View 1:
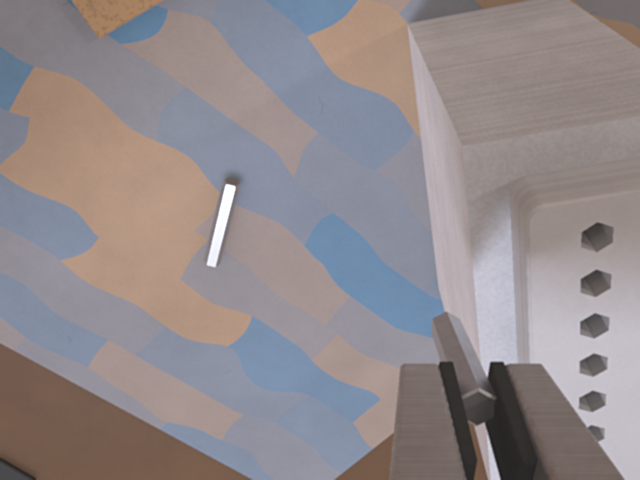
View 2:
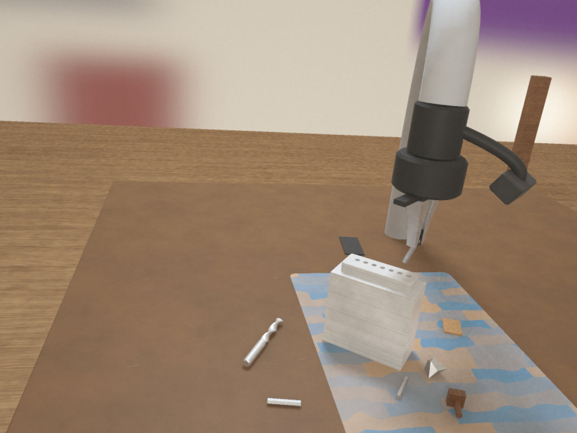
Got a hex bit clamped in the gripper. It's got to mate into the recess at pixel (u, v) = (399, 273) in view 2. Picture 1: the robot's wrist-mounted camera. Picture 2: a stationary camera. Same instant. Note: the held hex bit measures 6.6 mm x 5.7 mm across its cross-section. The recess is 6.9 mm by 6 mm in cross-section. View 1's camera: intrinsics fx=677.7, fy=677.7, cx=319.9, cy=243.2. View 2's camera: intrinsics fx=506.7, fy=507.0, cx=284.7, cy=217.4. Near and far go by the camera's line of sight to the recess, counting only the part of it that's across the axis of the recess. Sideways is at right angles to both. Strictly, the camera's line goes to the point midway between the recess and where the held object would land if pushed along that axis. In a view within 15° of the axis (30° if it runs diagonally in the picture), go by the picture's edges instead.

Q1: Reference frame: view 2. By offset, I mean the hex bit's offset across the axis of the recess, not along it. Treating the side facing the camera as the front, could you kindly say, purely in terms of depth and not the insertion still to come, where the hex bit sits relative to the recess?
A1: Behind it
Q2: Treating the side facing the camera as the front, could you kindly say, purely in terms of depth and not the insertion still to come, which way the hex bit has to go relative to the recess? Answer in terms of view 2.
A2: Toward the front
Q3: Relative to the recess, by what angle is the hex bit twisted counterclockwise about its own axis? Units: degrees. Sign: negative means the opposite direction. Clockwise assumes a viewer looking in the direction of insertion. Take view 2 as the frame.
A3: -11
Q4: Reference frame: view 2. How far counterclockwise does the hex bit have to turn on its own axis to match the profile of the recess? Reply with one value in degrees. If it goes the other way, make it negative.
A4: 11
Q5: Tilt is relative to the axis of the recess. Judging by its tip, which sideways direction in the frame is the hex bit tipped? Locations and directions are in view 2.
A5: Left
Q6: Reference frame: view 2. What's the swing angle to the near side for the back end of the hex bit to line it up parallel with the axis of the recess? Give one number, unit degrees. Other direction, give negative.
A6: -5
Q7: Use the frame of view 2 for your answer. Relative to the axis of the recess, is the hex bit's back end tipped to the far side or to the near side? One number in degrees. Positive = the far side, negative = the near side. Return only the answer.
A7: -5
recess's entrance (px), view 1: (595, 283)
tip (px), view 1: (445, 325)
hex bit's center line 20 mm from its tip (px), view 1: (460, 364)
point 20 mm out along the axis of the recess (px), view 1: (635, 348)
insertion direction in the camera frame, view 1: [0.00, -0.52, 0.85]
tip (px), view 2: (404, 262)
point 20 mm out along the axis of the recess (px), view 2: (402, 258)
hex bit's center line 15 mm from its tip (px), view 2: (409, 252)
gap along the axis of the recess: 0.0010 m
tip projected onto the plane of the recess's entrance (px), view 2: (404, 262)
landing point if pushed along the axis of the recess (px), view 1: (444, 322)
